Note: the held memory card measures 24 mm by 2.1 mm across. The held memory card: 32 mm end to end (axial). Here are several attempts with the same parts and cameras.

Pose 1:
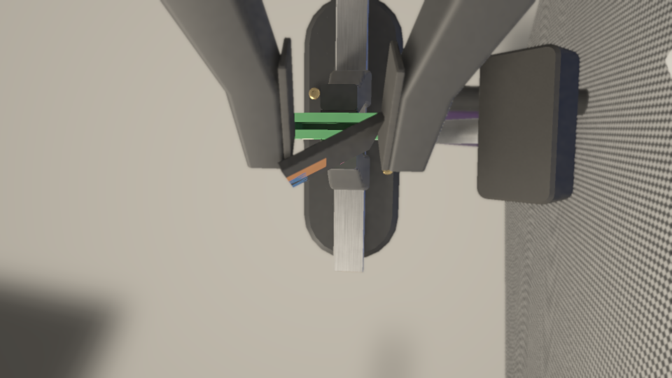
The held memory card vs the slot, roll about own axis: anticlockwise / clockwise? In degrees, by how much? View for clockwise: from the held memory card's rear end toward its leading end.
Anticlockwise, 28°
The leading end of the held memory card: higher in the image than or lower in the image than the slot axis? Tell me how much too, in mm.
Lower, 11.3 mm
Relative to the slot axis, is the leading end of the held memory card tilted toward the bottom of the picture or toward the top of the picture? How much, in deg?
Down, 12°
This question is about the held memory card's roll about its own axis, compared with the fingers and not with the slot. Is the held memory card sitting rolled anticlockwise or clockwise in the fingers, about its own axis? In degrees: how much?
Anticlockwise, 28°

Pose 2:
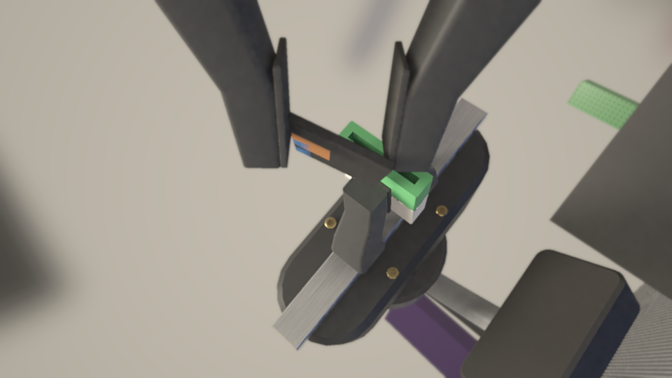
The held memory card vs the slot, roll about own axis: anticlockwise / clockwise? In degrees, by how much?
Anticlockwise, 14°
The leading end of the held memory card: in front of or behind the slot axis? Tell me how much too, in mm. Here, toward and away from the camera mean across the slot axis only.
In front, 1.3 mm
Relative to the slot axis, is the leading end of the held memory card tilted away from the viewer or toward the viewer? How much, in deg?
Away, 15°
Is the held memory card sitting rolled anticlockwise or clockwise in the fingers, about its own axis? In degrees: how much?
Clockwise, 25°

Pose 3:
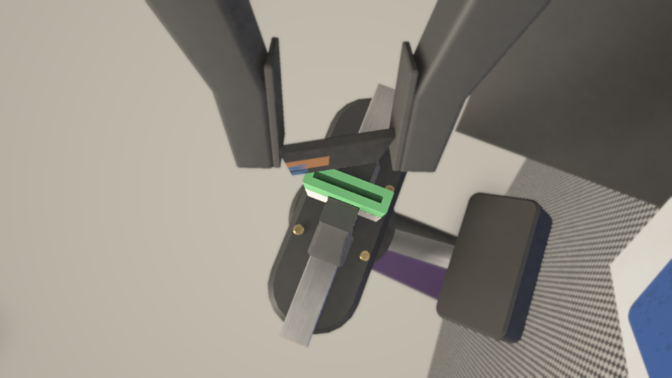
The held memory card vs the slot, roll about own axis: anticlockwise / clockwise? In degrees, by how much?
Anticlockwise, 31°
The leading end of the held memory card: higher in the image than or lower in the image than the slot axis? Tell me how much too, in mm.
Higher, 2.5 mm
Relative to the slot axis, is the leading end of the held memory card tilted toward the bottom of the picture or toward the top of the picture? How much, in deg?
Up, 4°
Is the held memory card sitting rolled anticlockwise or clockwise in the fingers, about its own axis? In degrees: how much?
Anticlockwise, 10°

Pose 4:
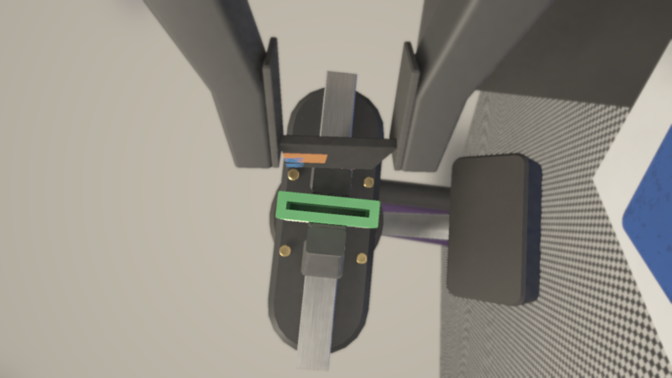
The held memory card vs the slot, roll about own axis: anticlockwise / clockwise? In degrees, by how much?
Anticlockwise, 5°
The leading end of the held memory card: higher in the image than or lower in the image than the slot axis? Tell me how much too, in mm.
Higher, 12.4 mm
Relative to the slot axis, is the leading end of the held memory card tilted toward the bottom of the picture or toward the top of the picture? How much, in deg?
0°
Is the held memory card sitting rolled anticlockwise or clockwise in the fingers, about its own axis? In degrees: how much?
0°

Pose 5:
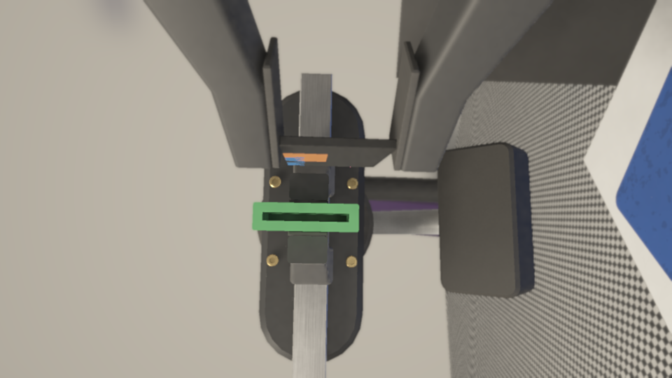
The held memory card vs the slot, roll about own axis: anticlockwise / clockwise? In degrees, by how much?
0°
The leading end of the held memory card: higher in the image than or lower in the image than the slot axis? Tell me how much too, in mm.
Higher, 15.3 mm
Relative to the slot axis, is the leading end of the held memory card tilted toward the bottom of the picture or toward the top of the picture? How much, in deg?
Up, 2°
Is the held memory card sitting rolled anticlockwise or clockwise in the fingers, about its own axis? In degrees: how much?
0°

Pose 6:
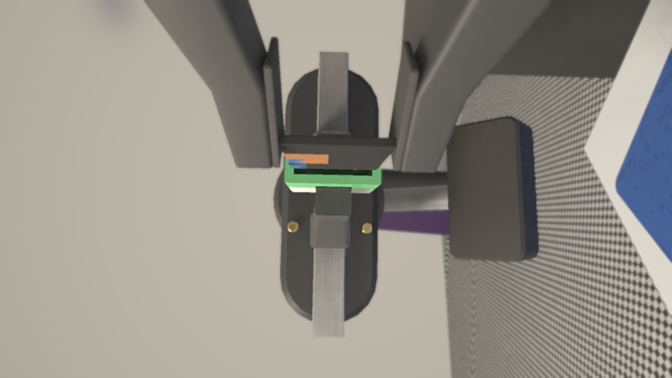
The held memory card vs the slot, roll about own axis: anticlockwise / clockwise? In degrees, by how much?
0°
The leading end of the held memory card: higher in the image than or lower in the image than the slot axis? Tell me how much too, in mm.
0.0 mm
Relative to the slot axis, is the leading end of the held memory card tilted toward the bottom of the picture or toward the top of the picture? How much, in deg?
0°
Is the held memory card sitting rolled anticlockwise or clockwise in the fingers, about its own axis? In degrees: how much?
0°

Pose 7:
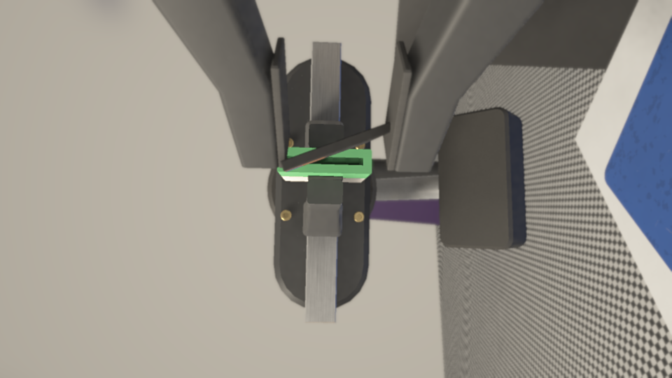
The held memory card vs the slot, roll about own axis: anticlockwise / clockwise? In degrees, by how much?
Anticlockwise, 22°
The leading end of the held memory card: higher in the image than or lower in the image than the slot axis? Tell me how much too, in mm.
Lower, 0.1 mm
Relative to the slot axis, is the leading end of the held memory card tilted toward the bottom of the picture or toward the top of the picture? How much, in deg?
Up, 6°
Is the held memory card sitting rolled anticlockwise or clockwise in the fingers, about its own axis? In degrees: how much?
Anticlockwise, 21°

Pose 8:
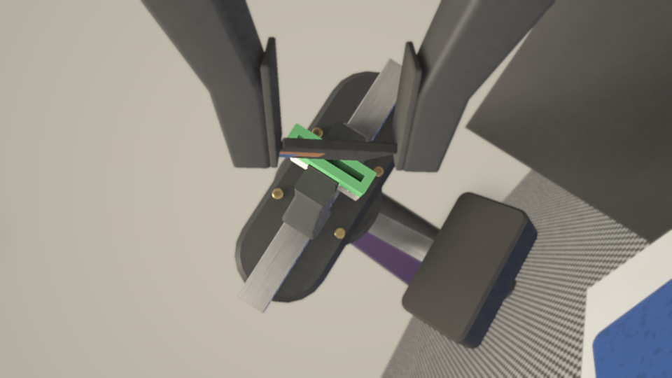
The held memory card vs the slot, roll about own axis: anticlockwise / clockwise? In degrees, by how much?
Anticlockwise, 31°
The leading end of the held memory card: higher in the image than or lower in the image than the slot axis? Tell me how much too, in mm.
Lower, 1.3 mm
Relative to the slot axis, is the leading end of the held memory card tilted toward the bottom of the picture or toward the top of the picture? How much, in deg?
Up, 6°
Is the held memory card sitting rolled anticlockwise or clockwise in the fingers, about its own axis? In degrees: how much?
0°
